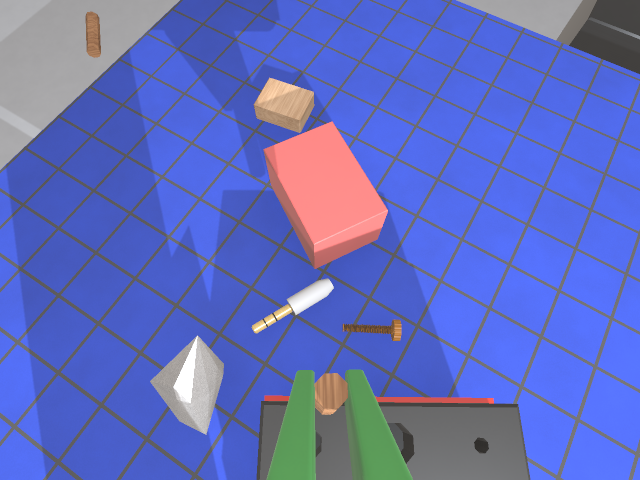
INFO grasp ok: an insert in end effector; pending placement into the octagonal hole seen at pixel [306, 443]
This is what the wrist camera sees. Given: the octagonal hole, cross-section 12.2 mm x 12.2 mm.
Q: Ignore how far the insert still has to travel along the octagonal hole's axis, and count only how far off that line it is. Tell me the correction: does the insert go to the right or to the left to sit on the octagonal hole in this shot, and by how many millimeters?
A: To the left, 8.7 millimeters
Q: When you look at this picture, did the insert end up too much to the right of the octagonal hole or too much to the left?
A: right
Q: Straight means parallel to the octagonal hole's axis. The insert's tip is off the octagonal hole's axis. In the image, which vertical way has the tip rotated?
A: Down
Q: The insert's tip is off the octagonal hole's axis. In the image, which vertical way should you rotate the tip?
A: Up
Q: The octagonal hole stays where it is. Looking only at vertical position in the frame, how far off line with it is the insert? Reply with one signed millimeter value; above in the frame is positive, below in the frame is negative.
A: +17.3 mm
